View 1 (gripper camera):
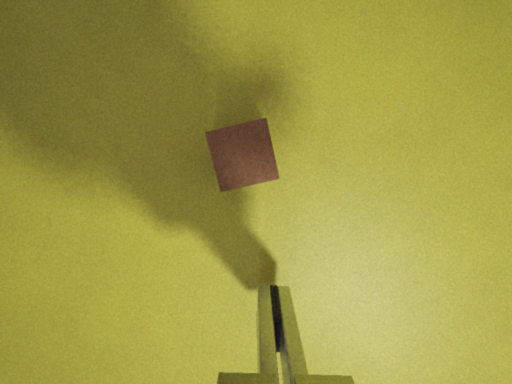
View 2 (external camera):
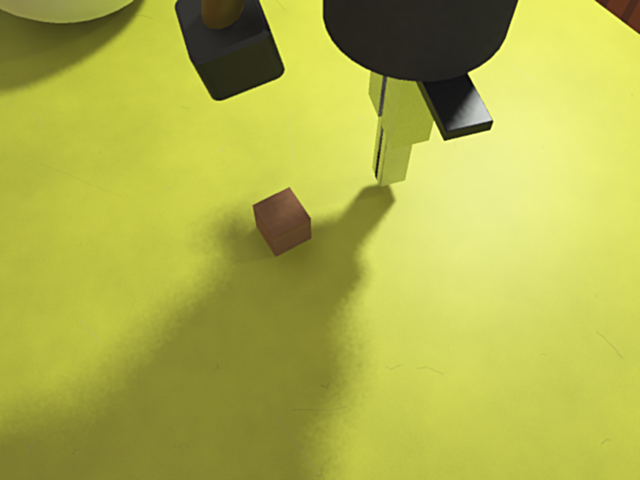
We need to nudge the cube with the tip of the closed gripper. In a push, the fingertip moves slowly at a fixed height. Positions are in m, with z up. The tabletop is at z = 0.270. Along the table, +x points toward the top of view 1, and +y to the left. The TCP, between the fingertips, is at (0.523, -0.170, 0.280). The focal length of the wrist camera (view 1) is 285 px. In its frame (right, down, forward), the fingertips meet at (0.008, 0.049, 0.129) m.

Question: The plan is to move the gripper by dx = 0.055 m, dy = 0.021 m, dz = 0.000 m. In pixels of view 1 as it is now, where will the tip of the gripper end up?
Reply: (224, 179)

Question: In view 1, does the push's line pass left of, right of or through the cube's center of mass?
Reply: Left of it

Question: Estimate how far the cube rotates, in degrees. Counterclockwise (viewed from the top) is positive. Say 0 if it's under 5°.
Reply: -26
